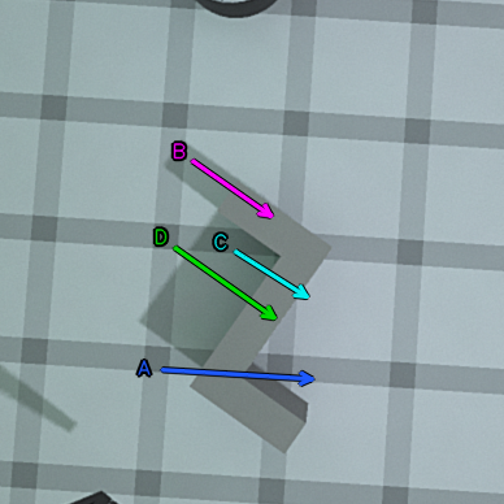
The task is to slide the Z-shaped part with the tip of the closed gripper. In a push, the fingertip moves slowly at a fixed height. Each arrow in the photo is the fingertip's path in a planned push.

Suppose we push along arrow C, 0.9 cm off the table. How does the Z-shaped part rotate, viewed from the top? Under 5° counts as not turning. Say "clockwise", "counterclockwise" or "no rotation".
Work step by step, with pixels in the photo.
The push goes from (235, 251) to (306, 296).
In the photo, it goes mostly right.
The center of mass is at (265, 313).
The push's line passes above the center of mass.
Pushing right, above the center of mass, turns it clockwise.
Answer: clockwise
